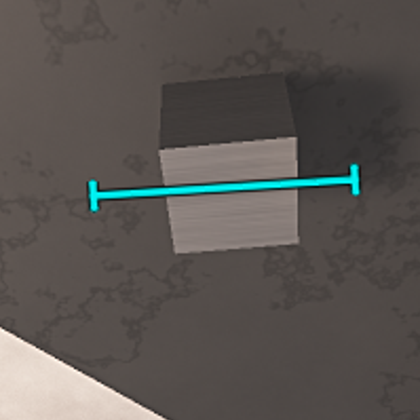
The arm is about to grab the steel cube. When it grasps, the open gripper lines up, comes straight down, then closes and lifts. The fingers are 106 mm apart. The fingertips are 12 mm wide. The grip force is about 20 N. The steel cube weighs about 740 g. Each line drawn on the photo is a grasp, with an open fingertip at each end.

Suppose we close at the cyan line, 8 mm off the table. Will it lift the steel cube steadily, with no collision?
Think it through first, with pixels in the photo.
Open fingertips: (93, 195) and (354, 179)
Way in: clear.
The fingers overlap it by 38 mm from their tips.
Width at the pads: 45 mm
Once gripped, the pads press on it head-on.
Weight: about 740 g
Center of mass: (229, 162), 22 mm horizontally from the middle of where it's gripped
The pads can hold that.
Answer: Yes.
